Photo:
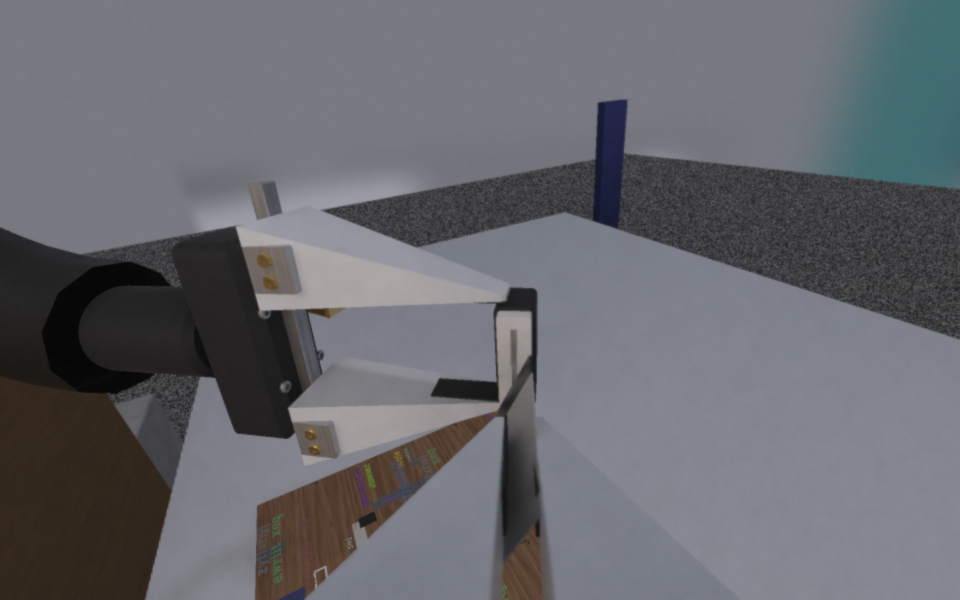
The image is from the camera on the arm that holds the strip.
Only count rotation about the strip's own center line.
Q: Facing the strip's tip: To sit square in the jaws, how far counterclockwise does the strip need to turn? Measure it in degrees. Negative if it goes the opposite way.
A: -26
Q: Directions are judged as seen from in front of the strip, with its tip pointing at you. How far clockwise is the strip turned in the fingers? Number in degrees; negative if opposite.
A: -26
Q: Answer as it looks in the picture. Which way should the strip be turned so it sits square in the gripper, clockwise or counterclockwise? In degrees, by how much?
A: 26° counterclockwise
